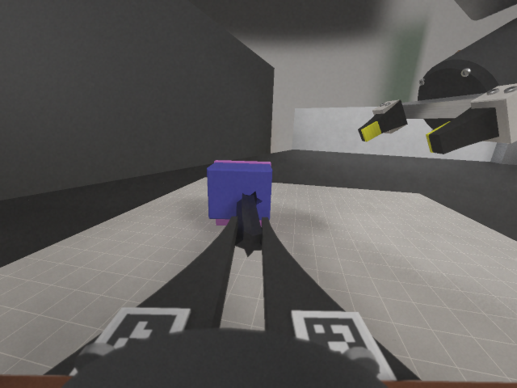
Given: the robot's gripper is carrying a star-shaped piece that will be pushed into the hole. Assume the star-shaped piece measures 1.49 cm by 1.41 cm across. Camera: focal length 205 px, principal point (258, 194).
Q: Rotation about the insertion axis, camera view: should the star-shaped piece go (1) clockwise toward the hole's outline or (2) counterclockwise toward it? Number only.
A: 2

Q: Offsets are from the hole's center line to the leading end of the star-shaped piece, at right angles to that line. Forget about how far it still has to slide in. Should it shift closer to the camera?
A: No

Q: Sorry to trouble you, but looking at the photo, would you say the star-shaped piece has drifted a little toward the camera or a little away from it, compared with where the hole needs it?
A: toward

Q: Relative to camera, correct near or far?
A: Far

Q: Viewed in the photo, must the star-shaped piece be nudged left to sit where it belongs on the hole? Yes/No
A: No

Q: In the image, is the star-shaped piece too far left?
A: Yes

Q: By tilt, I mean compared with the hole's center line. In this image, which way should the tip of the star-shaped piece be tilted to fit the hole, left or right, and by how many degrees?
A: Right, 4.7 degrees

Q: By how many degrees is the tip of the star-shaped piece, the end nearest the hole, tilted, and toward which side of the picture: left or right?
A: 4.7° to the left
